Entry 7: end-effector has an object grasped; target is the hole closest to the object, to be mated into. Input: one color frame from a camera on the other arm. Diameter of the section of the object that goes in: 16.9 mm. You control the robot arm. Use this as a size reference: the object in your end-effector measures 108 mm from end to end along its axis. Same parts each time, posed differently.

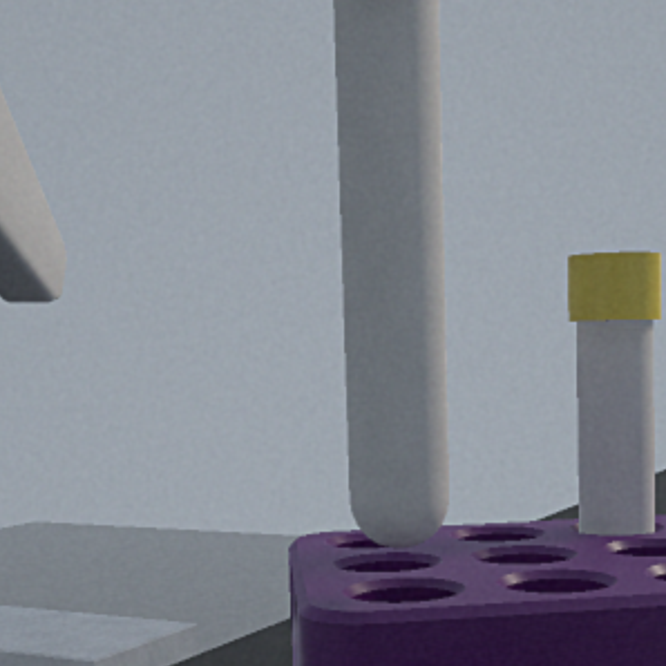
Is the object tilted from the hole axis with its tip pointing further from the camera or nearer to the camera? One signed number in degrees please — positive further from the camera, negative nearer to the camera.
1.0

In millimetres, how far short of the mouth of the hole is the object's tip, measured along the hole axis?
8.1 mm

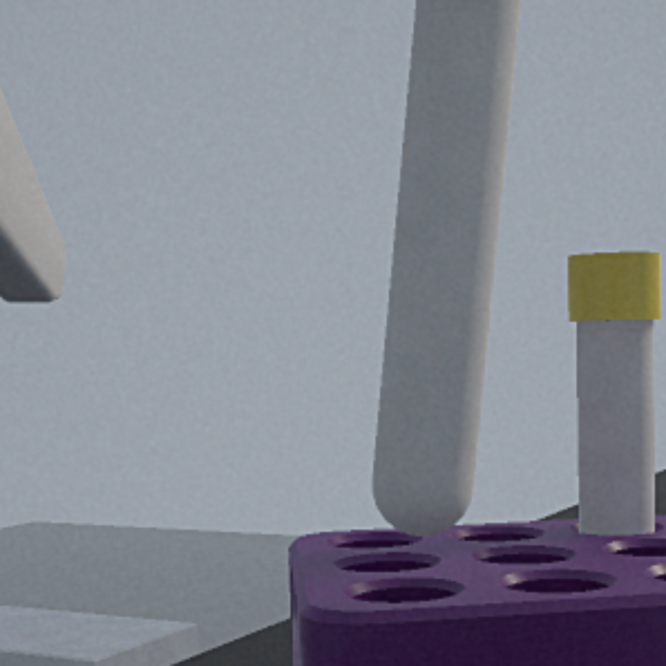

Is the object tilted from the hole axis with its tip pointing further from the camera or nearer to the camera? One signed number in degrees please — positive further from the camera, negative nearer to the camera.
-2.8

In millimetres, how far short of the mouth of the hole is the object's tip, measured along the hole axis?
10.7 mm

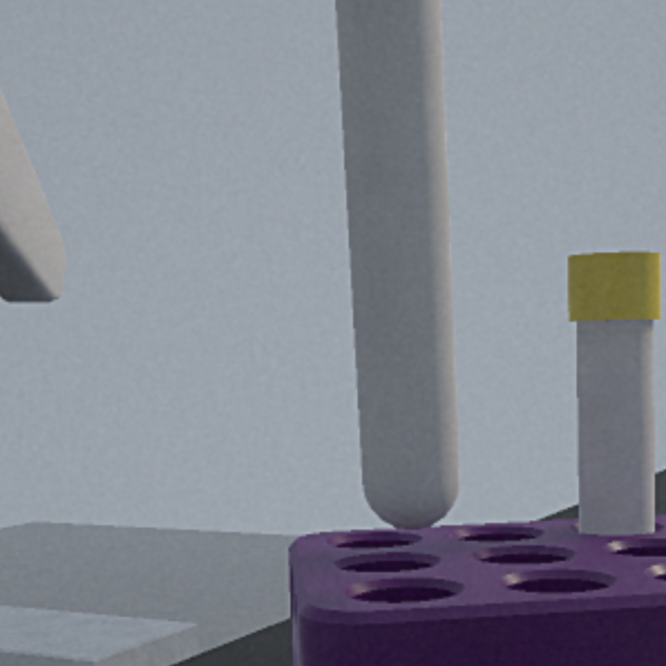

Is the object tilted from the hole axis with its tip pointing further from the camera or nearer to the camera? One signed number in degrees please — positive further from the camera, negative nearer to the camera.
5.0

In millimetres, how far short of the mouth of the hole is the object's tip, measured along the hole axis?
10.4 mm

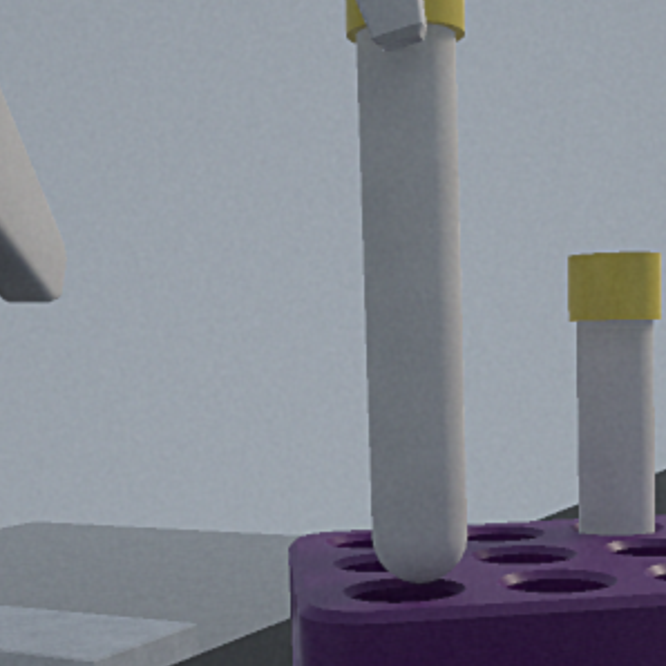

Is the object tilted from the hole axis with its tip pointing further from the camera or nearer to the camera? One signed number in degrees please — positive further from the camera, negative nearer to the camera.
-0.6

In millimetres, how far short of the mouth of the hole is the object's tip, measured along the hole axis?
0.2 mm

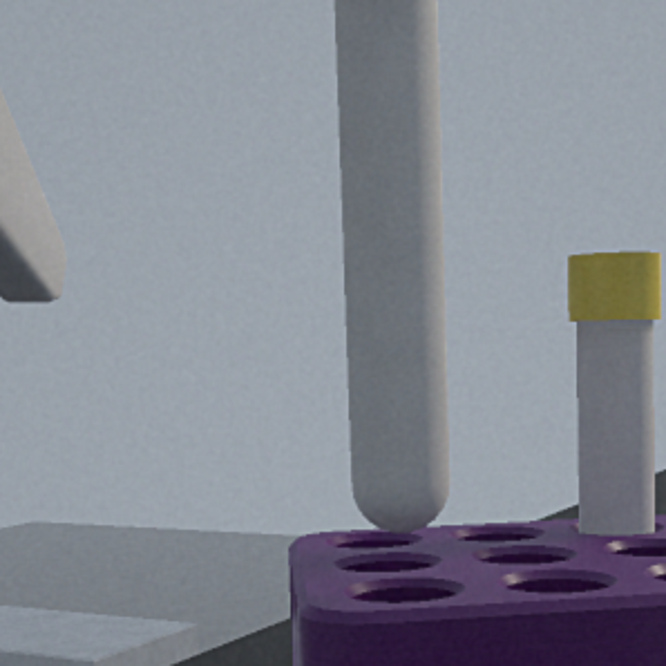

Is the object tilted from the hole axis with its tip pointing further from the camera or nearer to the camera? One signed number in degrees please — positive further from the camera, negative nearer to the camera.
0.0

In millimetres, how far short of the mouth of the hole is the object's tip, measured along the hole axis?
10.1 mm

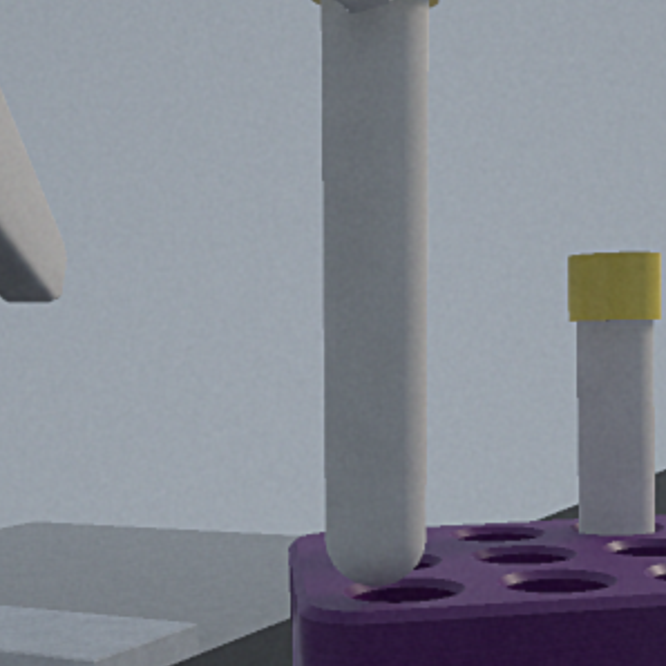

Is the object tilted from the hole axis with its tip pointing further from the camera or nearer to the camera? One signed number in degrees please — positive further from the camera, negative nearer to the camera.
2.4

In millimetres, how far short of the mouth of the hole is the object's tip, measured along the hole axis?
2.1 mm

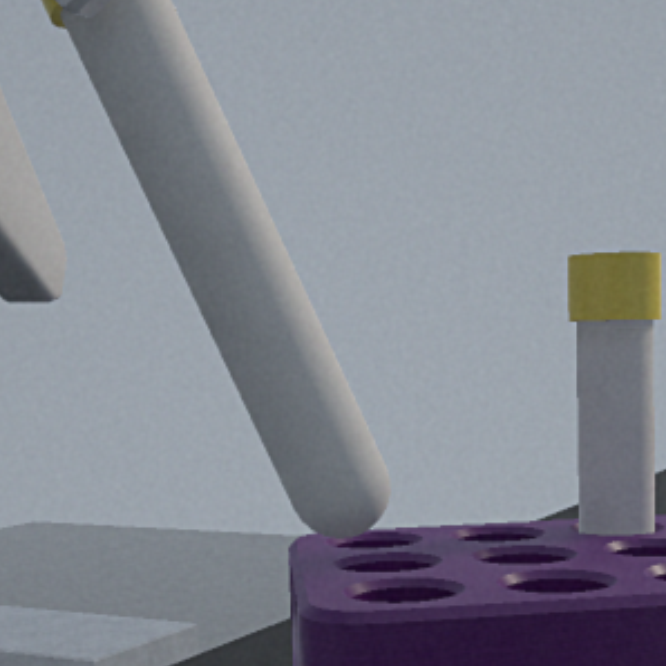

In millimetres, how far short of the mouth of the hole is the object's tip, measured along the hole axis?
11.1 mm

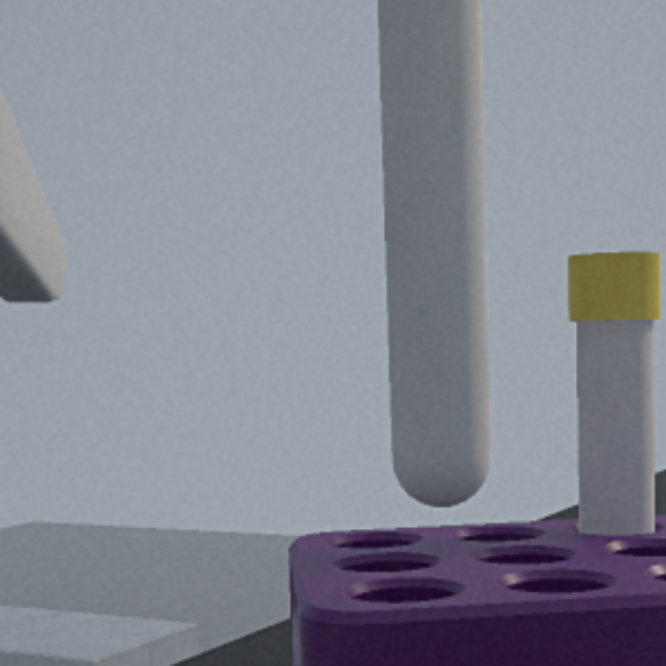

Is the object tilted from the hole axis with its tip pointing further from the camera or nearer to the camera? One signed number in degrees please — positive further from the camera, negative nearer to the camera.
0.0

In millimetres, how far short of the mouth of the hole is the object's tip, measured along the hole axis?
14.5 mm
